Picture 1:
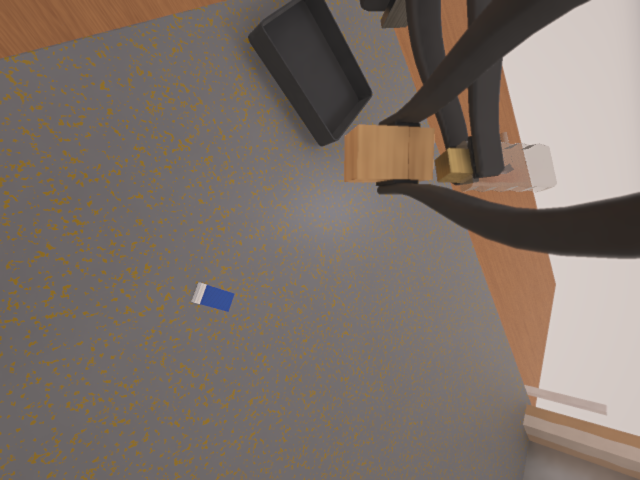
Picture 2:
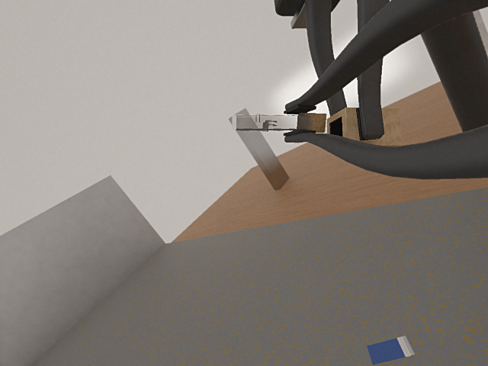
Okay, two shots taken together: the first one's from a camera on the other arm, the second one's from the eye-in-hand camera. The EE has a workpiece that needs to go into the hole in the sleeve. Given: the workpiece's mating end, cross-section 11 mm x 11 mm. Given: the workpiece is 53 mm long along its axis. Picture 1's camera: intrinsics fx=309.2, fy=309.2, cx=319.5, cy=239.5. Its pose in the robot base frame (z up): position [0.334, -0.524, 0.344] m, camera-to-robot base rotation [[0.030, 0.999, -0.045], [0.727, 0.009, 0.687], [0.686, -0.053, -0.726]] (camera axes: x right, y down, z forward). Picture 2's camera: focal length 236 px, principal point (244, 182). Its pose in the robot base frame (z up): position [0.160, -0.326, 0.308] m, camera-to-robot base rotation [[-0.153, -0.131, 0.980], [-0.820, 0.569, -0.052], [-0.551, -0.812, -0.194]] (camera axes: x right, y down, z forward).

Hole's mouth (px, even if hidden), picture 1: (421, 157)
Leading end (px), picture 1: (442, 165)
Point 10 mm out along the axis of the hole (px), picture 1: (441, 158)
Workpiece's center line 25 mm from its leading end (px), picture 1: (492, 167)
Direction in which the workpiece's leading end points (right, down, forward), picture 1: [-0.98, 0.02, -0.18]
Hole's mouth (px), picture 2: (335, 131)
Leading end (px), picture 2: (321, 122)
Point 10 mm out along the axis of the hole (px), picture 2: (319, 131)
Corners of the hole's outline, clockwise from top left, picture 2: (329, 123), (341, 117), (342, 139), (330, 144)
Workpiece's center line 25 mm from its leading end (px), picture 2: (281, 122)
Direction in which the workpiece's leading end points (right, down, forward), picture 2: [0.99, -0.03, 0.15]
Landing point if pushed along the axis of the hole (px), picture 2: (331, 122)
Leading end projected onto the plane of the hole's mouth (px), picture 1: (428, 165)
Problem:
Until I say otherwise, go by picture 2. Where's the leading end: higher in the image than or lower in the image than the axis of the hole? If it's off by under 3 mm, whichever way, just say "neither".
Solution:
Higher
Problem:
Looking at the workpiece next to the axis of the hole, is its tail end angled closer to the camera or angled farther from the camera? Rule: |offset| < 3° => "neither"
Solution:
neither
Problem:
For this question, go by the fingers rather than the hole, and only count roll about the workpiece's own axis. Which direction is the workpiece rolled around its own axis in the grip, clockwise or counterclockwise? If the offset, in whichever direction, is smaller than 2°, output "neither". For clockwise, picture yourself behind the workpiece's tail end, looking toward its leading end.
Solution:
Clockwise
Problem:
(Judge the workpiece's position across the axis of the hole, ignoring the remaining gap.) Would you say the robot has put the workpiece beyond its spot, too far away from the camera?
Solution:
Yes
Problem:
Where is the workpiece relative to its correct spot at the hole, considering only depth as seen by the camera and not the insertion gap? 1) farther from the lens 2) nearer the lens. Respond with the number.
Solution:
1
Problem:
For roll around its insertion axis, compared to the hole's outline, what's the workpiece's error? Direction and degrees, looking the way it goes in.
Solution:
Clockwise 18°
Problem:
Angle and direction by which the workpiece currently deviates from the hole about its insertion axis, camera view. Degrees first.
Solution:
18° clockwise
